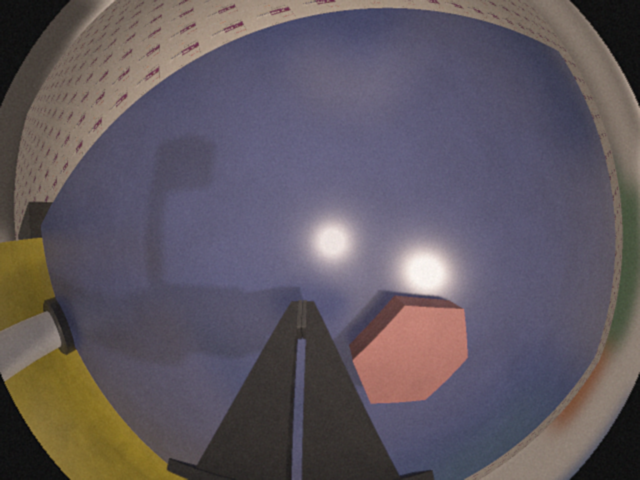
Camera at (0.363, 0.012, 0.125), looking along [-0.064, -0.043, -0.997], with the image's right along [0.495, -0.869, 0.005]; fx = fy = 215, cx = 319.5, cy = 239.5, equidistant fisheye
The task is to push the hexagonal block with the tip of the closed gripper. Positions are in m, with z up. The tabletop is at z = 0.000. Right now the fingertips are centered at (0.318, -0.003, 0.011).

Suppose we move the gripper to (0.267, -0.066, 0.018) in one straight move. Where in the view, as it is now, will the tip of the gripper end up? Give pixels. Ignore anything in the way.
(348, 405)

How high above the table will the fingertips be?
0.018 m

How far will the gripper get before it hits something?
All the way
